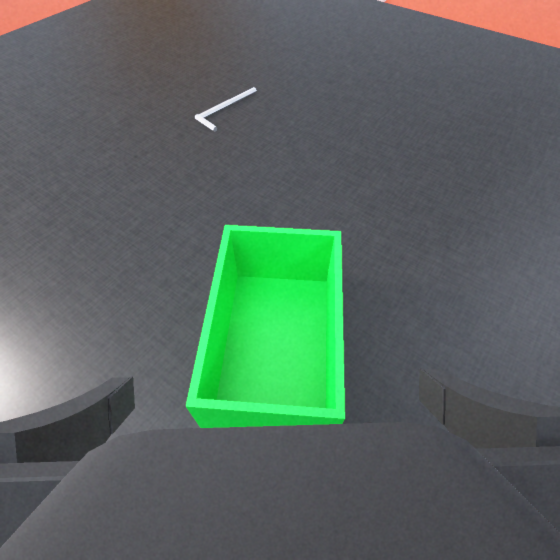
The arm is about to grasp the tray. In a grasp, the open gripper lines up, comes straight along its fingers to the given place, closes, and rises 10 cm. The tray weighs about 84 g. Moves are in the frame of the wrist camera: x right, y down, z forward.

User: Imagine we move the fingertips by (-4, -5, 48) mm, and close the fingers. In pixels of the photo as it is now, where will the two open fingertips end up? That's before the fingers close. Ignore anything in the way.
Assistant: (163, 353) and (375, 347)

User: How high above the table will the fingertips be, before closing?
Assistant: 53 mm

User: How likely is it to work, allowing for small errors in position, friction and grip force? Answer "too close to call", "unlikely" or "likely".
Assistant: too close to call
